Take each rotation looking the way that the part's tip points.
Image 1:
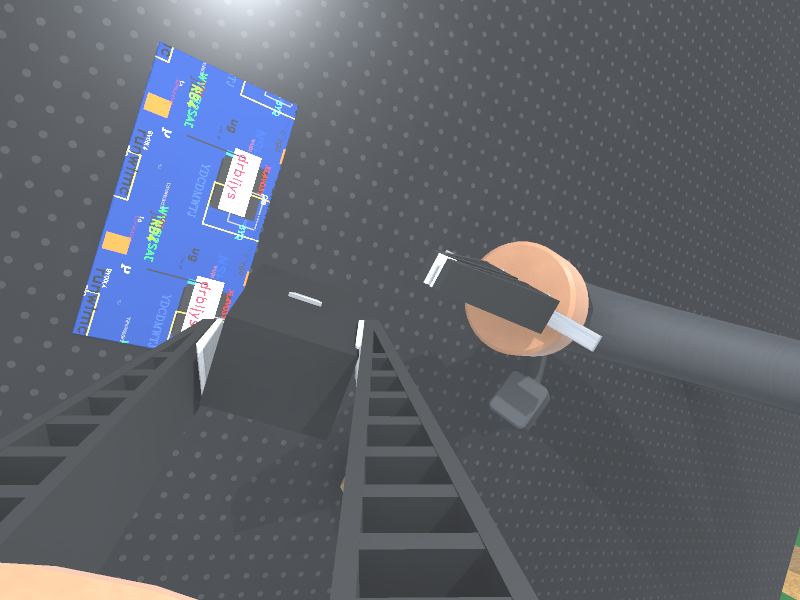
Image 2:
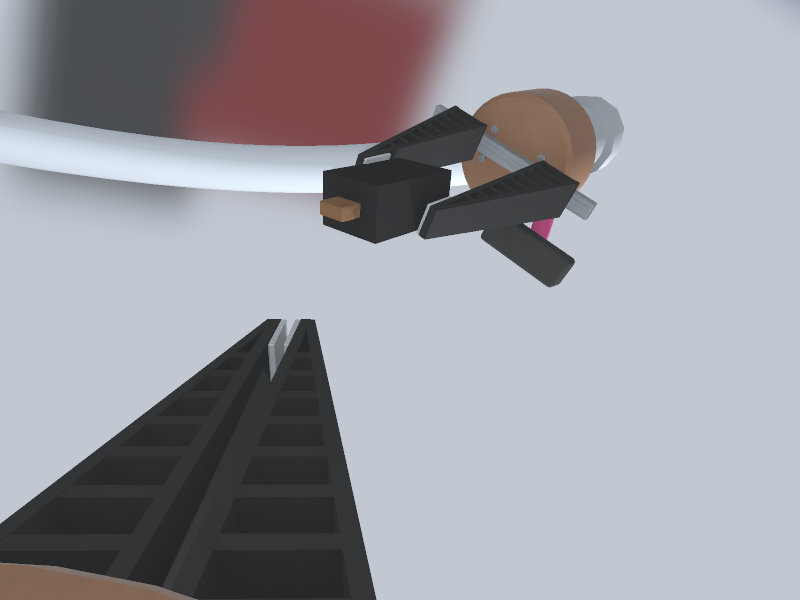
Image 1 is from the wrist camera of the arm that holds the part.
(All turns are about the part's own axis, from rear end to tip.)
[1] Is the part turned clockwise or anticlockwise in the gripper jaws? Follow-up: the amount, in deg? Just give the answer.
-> clockwise, 20°

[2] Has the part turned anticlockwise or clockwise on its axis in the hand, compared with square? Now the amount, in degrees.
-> clockwise, 20°
